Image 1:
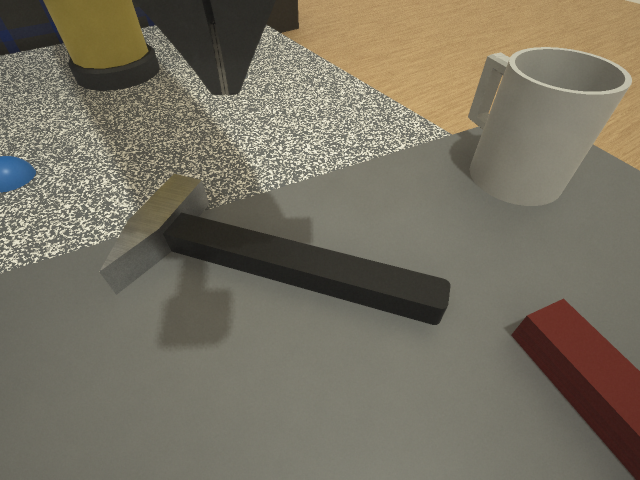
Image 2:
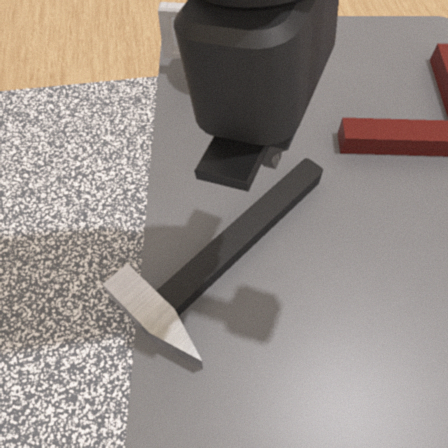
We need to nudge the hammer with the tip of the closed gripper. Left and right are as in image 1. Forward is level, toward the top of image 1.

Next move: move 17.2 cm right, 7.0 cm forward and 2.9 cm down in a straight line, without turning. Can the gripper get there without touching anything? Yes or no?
Yes
